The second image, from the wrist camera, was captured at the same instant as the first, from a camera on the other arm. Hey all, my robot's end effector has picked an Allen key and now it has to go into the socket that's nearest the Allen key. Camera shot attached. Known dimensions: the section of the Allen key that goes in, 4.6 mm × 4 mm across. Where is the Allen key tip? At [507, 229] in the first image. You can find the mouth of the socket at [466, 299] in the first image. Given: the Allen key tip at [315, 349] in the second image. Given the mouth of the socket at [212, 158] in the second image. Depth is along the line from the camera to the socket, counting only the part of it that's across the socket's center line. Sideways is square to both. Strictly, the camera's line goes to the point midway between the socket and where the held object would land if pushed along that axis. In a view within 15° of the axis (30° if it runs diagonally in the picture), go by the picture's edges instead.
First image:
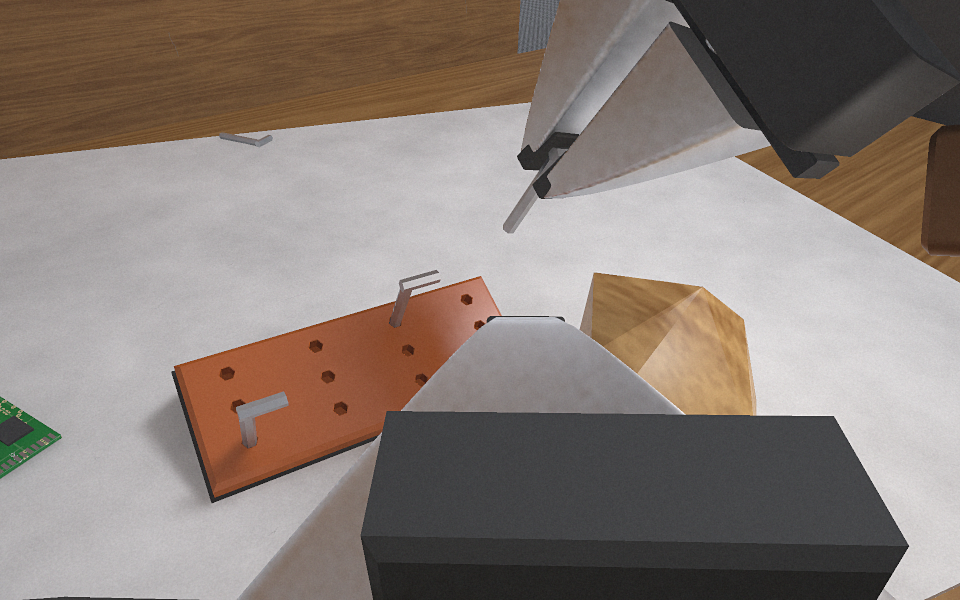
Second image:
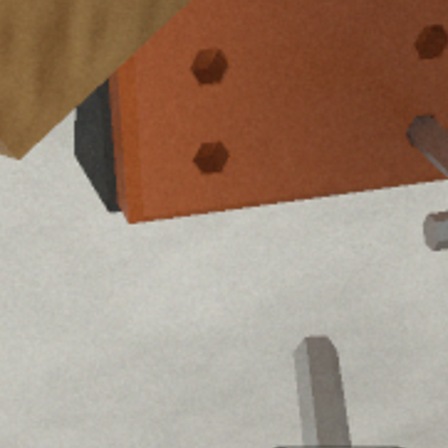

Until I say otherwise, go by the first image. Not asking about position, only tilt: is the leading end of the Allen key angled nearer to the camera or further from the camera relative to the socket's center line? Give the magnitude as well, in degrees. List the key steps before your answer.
If it were straight, the Allen key would be seen about 40° from end-on
It's seen about 55° from end-on
Its rear end leans 55 - 40 = 15° further from the camera, so its leading end points nearer to the camera
Answer: 15° nearer
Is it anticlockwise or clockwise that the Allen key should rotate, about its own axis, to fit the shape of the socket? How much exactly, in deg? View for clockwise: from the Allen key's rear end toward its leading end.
0°
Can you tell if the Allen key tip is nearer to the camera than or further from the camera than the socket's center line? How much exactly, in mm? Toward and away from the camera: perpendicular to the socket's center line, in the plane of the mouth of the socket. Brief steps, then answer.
The first image: leading end at [507, 229], socket at [466, 299]
The second image: leading end at [315, 349], socket at [212, 158]
Let g be the gap along the axis, d the offset away from the first image's camera, and s the offset to the right in the first image
s ≈ 1.7 mm
In the first image it looks 27.6 mm out along the axis: 0.54 g + 0.84 d = 27.6
In the second image it looks -2.3 mm across the axis (right is positive): -0.98 d - 0.17 s = -2.3
Solving: g = 47.9 mm, d = 2.1 mm
Answer: 2.1 mm further
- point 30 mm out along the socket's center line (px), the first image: [486, 259]
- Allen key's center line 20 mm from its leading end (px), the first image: [536, 187]
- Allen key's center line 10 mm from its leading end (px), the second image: [323, 414]
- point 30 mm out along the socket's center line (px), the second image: [283, 263]
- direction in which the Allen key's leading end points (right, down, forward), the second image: [-0.04, -0.69, 0.72]
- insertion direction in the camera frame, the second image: [-0.31, -0.59, 0.75]
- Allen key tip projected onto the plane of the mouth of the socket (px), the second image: [193, 161]
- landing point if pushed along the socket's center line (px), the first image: [472, 297]
